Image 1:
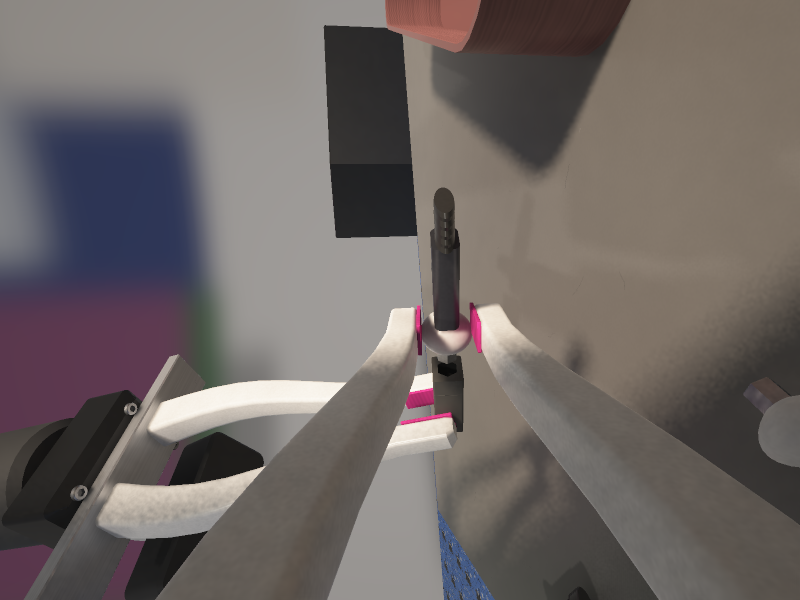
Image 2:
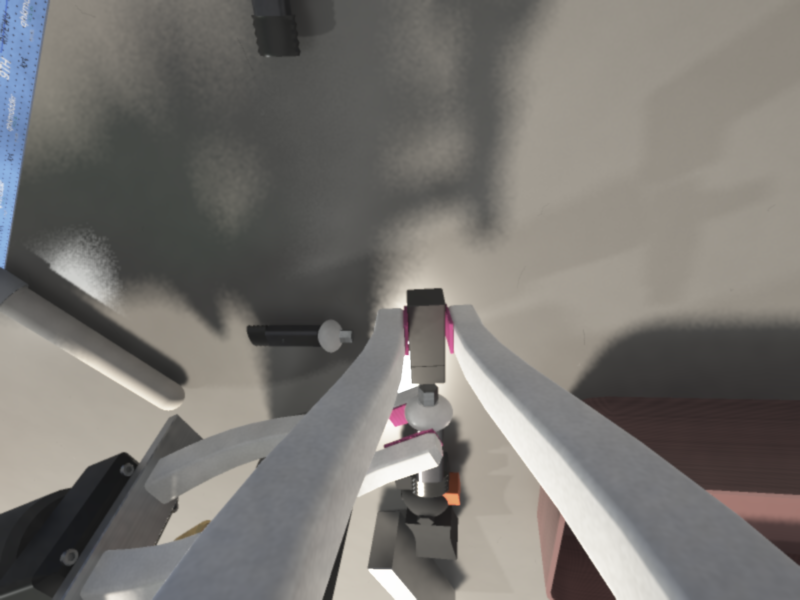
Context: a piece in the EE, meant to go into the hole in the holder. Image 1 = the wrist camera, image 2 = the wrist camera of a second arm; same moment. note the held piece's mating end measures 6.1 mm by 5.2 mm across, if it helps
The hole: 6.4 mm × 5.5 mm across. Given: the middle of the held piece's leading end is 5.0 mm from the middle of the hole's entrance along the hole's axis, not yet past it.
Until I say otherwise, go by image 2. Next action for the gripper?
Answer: It's lined up and straight, so guide it straight in.
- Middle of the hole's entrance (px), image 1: (447, 368)
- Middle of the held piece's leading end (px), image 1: (446, 356)
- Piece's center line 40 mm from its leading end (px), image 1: (444, 237)
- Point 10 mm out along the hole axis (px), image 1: (446, 344)
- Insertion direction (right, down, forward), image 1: [0.09, 0.77, 0.63]
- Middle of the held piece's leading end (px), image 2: (428, 386)
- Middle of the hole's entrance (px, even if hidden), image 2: (427, 373)
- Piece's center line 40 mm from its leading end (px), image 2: (429, 474)
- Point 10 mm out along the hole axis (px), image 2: (428, 399)
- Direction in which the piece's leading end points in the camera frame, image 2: [-0.05, -0.87, -0.50]
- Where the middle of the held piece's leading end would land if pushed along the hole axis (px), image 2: (427, 373)
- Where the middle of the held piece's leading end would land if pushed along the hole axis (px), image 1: (447, 368)
